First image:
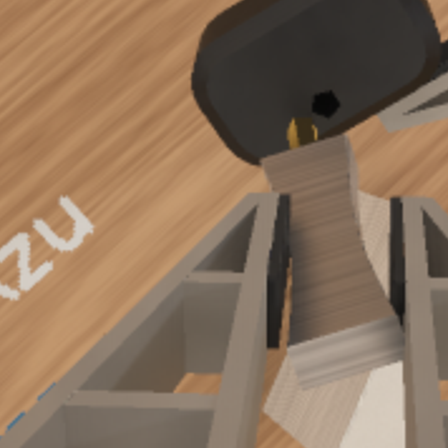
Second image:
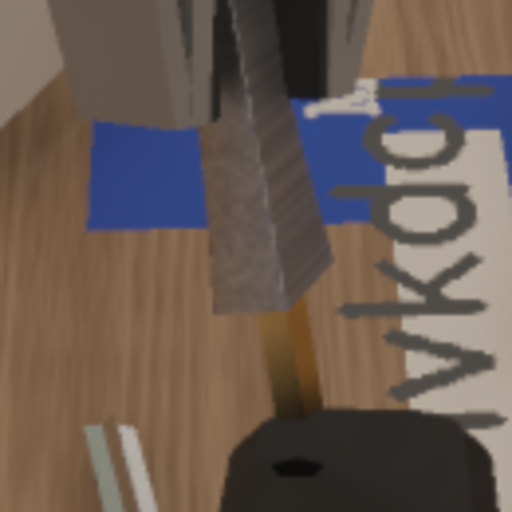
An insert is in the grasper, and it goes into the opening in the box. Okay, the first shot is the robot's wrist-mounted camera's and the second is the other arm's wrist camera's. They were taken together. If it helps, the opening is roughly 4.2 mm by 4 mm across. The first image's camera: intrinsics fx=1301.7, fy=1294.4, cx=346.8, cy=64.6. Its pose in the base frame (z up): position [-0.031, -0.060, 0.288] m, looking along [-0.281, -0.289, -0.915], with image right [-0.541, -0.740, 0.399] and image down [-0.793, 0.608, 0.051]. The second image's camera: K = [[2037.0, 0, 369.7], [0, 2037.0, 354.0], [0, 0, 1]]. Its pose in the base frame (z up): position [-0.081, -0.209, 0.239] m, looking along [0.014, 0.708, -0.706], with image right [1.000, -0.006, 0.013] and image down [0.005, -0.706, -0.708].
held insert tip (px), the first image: (301, 127)
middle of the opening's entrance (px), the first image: (325, 104)
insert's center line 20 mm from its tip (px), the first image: (318, 204)
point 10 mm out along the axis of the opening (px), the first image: (326, 130)
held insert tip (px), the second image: (297, 411)
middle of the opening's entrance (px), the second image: (297, 468)
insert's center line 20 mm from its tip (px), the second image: (253, 161)
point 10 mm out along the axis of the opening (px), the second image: (297, 342)
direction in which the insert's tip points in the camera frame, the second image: [0.15, 0.93, 0.33]
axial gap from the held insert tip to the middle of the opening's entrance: 3.1 mm
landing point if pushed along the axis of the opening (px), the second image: (297, 449)
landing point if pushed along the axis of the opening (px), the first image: (301, 119)
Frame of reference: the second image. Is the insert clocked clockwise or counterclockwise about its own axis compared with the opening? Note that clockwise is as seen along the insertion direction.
clockwise
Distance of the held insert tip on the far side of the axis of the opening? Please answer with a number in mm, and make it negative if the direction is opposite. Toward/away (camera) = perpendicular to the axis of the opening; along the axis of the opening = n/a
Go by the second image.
3.9
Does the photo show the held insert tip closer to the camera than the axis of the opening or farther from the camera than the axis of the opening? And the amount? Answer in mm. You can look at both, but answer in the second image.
3.9 mm farther
